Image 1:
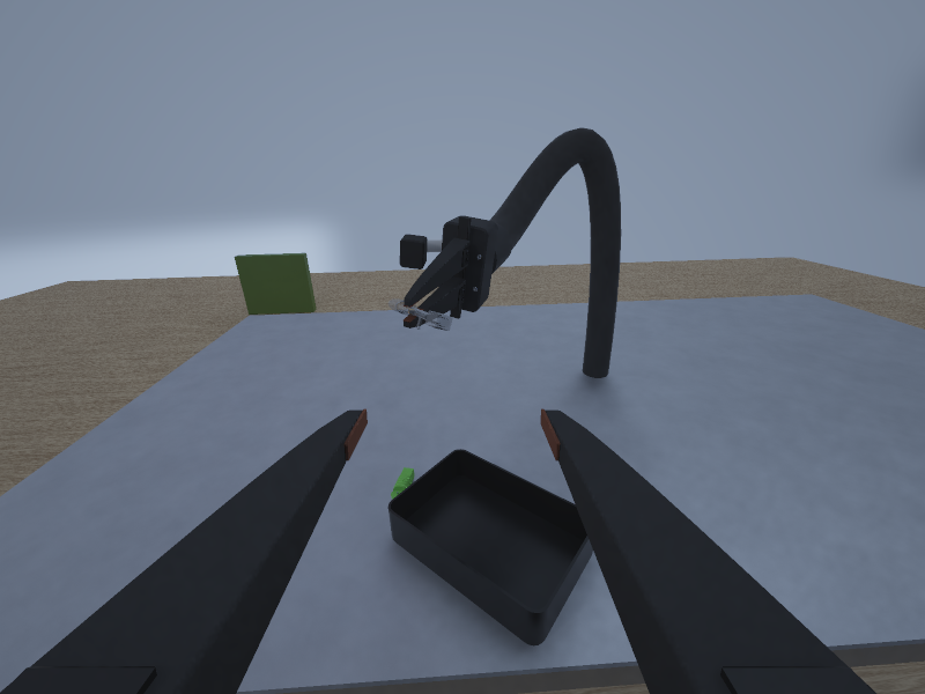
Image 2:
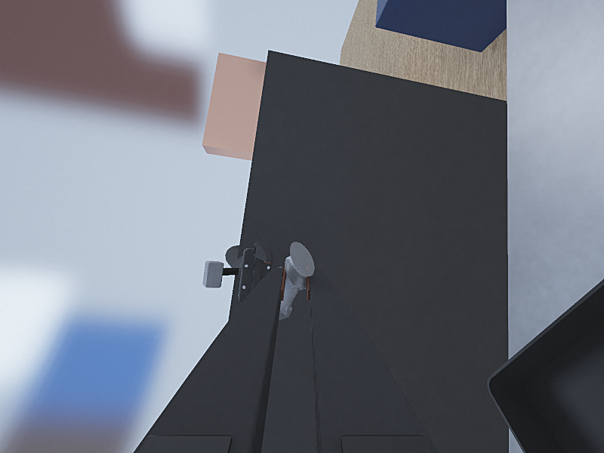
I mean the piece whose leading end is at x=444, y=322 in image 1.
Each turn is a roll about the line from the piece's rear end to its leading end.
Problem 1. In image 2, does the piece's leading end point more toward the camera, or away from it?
away

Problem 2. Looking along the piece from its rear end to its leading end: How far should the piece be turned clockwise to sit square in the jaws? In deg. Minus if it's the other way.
22

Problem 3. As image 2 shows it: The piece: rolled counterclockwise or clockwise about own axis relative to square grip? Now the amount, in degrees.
counterclockwise, 22°
